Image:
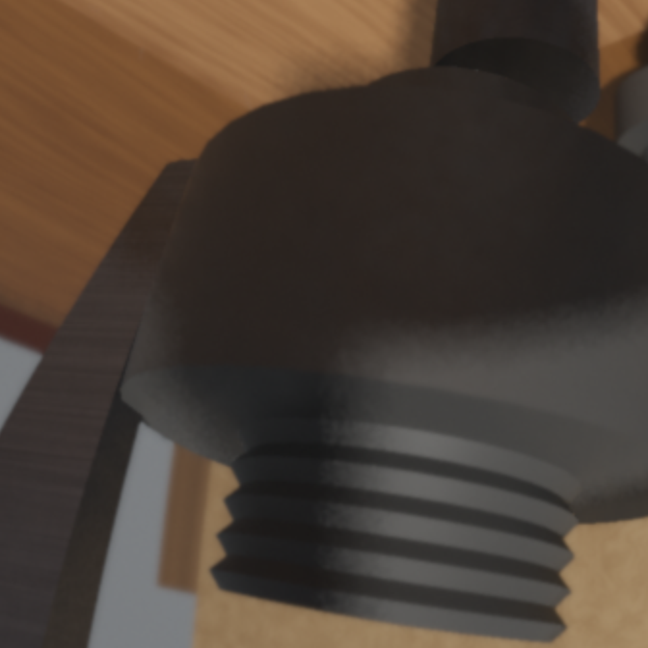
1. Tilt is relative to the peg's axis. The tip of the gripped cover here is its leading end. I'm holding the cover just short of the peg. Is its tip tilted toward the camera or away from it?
Away from the camera.
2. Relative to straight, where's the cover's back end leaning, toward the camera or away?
It's leaning toward the camera.
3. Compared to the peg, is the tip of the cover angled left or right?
Right.
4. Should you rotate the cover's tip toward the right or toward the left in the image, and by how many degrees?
Toward the left, 4°
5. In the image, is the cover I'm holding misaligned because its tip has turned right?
Yes
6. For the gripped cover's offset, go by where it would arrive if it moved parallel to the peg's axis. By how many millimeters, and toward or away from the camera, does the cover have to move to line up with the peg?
2 mm toward the camera.
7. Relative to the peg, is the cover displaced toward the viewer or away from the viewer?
Away from the viewer
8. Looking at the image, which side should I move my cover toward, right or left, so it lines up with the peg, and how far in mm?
Right, 5 mm
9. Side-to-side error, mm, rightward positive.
-5 mm
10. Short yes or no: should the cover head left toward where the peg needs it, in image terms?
No
